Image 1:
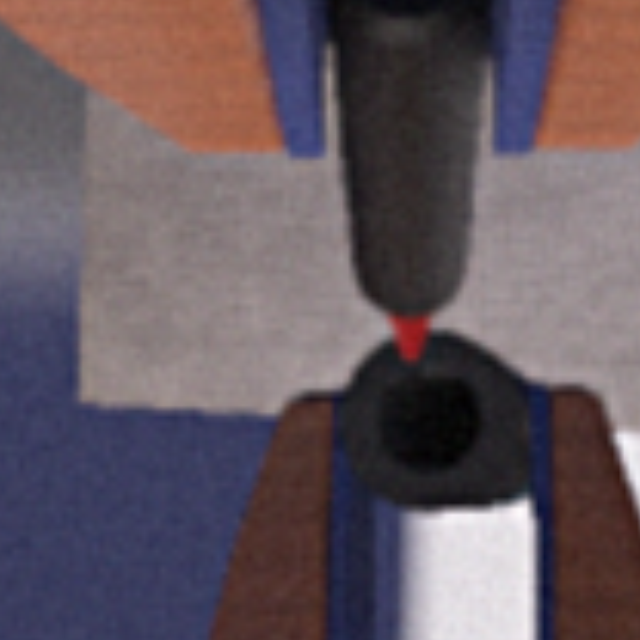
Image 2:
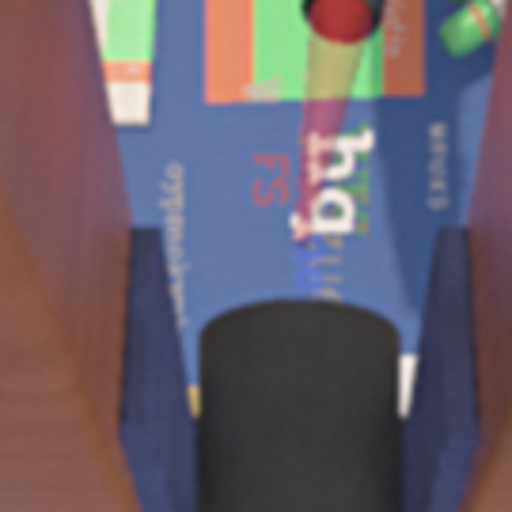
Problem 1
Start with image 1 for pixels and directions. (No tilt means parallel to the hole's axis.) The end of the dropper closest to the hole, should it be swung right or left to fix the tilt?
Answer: It should be swung right.
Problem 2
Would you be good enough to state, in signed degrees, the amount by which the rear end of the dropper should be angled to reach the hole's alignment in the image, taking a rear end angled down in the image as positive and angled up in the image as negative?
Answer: +9°
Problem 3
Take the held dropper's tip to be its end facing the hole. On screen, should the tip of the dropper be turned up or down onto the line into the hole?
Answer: up
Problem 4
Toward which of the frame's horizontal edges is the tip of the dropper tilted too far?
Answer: Toward the bottom edge
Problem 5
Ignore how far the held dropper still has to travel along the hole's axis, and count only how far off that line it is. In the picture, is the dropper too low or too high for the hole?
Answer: It's too high in the picture.
